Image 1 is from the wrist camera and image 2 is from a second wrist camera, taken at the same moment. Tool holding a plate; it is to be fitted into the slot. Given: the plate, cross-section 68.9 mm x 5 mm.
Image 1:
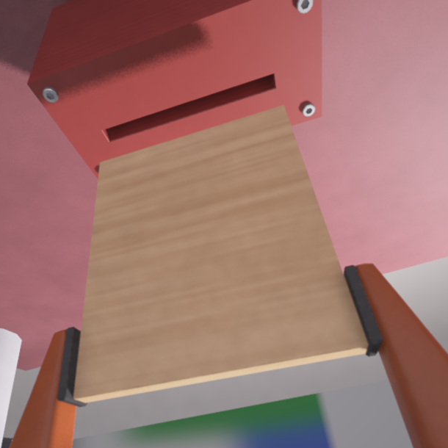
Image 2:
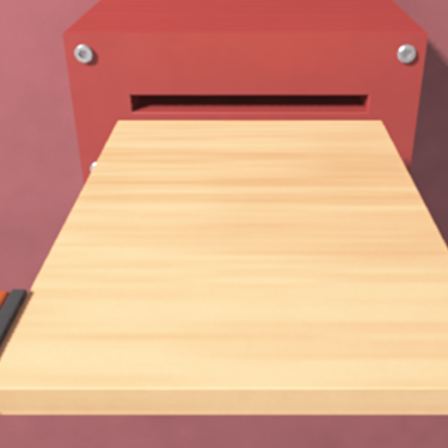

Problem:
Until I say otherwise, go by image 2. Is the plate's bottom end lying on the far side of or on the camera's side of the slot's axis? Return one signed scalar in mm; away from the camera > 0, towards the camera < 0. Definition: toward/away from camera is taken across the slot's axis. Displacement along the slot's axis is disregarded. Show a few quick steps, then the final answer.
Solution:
Image 2: leading end at (249, 129), slot at (249, 103)
Image 1: leading end at (189, 140), slot at (186, 109)
Let g be the gap along the axis, d the offset away from image 2's camera, and s the offset to the right in image 2
s ≈ 0.0 mm
In image 2 it looks 6.7 mm out along the axis: 0.37 g + 0.93 d = 6.7
In image 1 it looks 9.9 mm out along the axis: 0.53 g - 0.83 d + 0.2 s = 9.9
Solving: g = 18.5 mm, d = -0.1 mm
Answer: -0.1
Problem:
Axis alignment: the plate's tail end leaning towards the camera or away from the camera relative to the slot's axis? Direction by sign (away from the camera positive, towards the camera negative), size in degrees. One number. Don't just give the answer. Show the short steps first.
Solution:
If it were straight, the plate would be seen about 24° from end-on
It's seen about 24° from end-on
Its tail end leans 24 - 24 = 0°
Answer: 0
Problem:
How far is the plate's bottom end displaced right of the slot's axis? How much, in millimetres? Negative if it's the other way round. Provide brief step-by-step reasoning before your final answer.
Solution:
Leading end at (249, 129), slot at (249, 103)
Gap along the axis ≈ 18.6 mm
Pushed straight in, it lands at (249, 103)
Its miss has a component of 0.1 px left
Scale that way ≈ 3.41 px/mm
Offset = 0.1 / 3.41 = 0.0 mm
Answer: 0.0
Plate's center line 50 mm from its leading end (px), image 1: (200, 251)
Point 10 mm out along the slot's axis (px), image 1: (187, 125)
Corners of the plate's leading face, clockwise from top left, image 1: (99, 161), (283, 104), (285, 117), (107, 171)
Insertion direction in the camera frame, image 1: [-0.10, -0.85, 0.52]
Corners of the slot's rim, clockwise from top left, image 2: (130, 95), (369, 95), (367, 112), (132, 112)
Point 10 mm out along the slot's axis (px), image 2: (249, 117)
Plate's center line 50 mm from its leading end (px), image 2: (249, 239)
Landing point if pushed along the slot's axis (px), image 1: (186, 110)
